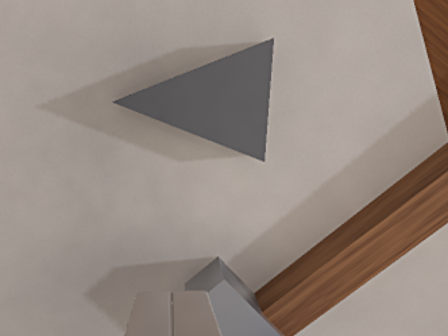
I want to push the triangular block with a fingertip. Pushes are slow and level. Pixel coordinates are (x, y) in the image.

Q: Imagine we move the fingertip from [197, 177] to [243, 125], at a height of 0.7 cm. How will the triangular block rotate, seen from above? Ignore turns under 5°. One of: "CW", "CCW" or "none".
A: CCW
